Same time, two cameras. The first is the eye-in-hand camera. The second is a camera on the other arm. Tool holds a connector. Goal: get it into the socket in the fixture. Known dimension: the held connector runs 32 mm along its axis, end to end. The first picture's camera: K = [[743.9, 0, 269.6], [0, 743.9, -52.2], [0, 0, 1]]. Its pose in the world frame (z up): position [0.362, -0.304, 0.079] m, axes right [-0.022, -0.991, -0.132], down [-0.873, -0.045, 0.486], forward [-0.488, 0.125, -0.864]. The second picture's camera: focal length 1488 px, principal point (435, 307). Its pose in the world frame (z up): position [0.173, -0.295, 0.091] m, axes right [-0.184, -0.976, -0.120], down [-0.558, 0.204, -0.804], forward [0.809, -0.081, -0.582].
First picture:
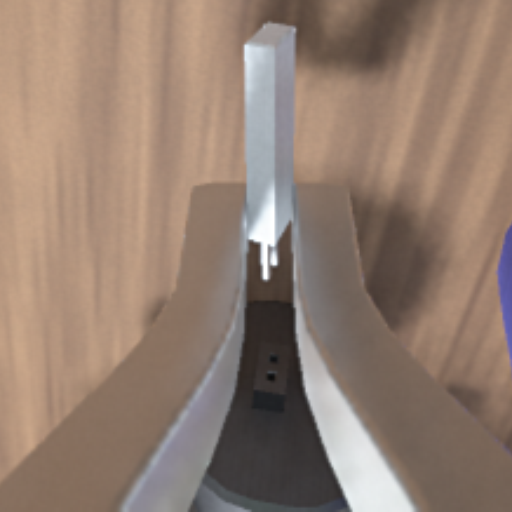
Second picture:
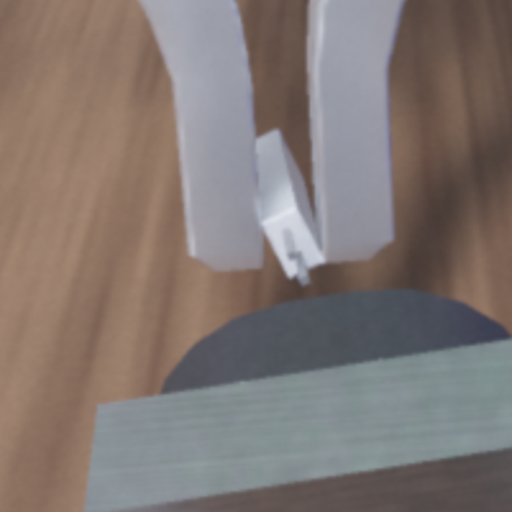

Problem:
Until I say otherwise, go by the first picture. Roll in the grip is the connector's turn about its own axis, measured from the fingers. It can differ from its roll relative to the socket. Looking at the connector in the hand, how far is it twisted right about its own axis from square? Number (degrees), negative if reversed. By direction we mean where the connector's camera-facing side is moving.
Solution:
-22
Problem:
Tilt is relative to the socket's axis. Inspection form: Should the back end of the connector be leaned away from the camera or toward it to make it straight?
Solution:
The back end should be leaned 12° toward the camera.
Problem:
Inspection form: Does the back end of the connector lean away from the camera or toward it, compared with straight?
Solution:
The back end leans 12° away from the camera.
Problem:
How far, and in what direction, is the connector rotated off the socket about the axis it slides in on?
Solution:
15 degrees clockwise
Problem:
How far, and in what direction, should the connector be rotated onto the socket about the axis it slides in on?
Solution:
15 degrees counterclockwise
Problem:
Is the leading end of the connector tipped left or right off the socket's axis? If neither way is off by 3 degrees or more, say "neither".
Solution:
right
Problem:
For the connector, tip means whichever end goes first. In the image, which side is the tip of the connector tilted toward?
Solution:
Right
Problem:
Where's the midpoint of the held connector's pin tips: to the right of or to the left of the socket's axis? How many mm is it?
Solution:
1.5 mm left
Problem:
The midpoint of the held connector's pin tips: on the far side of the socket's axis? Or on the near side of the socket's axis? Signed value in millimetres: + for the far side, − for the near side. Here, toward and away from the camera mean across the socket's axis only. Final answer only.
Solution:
-0.5
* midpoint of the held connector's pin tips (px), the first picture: (270, 269)
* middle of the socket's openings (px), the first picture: (272, 367)
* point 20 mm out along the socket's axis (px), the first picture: (282, 273)
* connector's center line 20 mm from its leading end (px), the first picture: (270, 127)
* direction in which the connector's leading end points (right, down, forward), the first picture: [0.00, 0.95, 0.31]
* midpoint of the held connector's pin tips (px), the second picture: (298, 268)
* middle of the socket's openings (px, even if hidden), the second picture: (326, 423)
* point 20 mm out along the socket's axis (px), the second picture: (317, 276)
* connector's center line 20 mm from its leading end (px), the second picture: (282, 195)
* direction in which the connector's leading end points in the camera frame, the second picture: [0.16, 0.39, -0.91]
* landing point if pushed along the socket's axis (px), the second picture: (305, 421)
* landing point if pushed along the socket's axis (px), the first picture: (261, 369)
